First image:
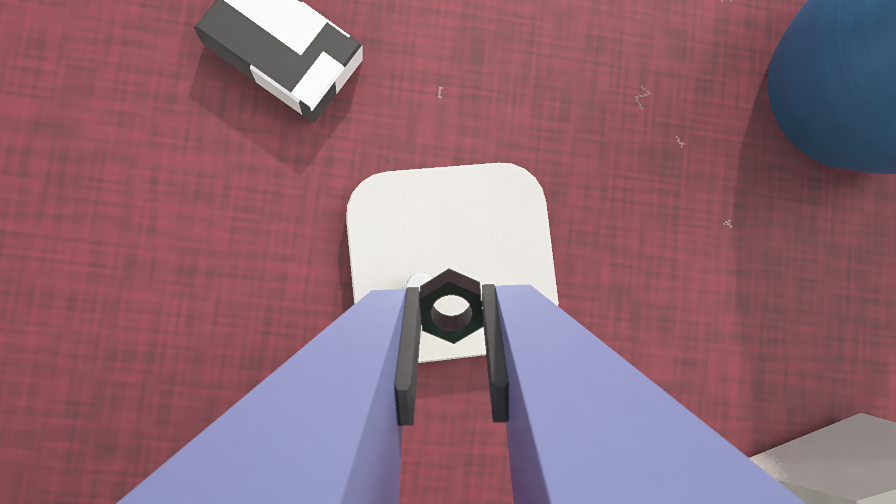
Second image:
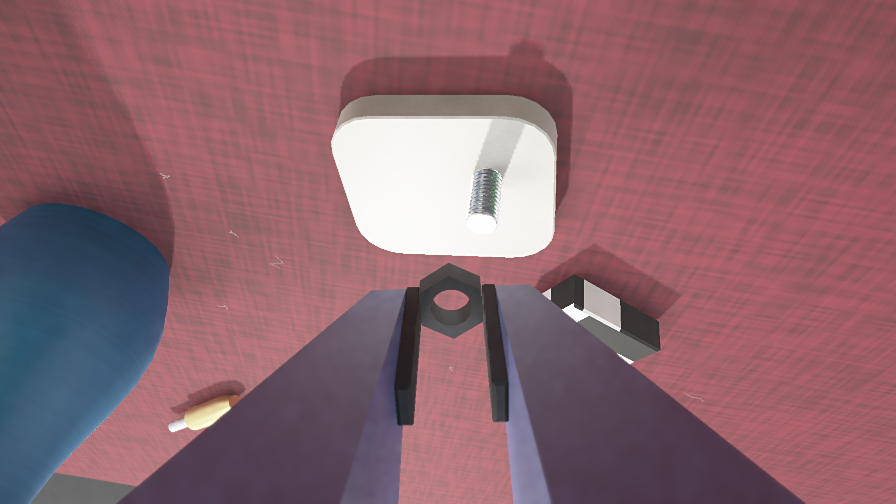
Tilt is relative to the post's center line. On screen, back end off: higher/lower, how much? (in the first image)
Lower, 29.1°

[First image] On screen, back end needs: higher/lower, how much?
Higher, 29.1°

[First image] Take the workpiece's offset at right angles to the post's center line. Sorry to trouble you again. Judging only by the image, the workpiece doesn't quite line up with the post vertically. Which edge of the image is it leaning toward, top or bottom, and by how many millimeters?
Bottom, 2.6 mm

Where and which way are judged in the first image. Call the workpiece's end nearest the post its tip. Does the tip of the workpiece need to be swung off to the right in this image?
No.

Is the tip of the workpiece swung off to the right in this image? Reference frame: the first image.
Yes.

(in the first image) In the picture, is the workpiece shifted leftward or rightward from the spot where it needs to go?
It's shifted rightward.

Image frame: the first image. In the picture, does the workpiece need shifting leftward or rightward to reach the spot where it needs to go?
It needs shifting leftward.
